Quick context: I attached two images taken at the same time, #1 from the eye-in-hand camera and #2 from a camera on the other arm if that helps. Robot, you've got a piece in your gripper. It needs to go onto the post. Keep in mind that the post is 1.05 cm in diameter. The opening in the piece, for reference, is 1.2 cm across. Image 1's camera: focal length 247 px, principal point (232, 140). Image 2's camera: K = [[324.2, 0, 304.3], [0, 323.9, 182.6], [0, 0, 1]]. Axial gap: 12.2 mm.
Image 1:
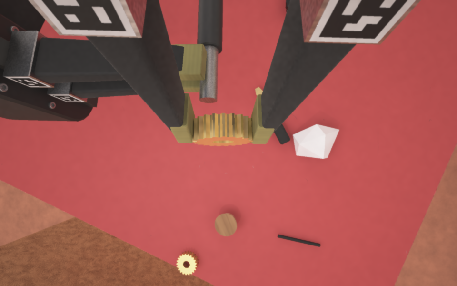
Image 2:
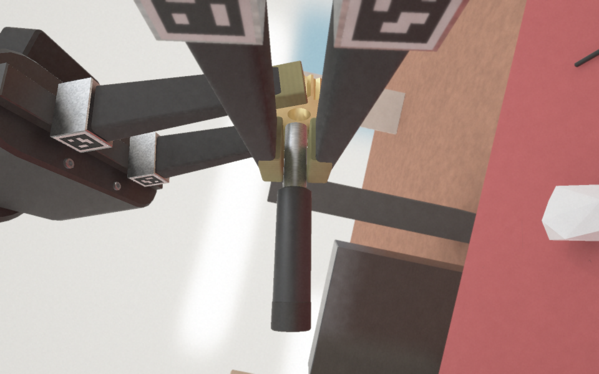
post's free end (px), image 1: (208, 100)
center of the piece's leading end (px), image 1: (222, 120)
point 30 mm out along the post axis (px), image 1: (206, 151)
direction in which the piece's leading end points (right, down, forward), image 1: [-0.02, -0.99, 0.16]
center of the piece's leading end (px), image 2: (299, 114)
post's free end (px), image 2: (296, 127)
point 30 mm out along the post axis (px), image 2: (297, 74)
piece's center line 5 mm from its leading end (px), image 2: (299, 106)
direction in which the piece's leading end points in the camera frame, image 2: [-0.02, 0.93, -0.35]
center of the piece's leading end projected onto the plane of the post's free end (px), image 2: (298, 136)
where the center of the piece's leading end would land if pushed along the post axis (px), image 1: (223, 100)

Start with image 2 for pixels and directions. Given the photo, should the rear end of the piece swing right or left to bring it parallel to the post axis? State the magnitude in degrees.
0°

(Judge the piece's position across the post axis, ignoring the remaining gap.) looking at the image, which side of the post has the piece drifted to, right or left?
right

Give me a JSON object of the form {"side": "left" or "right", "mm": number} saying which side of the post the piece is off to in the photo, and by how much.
{"side": "right", "mm": 1.2}

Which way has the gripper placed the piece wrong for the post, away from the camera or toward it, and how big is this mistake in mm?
Away from the camera, 8.5 mm.

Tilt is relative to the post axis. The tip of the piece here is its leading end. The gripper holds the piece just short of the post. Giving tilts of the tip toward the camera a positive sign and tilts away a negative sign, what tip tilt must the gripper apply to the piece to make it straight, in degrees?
-2°

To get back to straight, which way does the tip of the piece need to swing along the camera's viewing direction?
Away from the camera

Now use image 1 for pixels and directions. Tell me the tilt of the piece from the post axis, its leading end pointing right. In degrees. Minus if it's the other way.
-2

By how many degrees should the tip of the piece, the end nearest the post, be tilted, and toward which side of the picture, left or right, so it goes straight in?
2° to the right
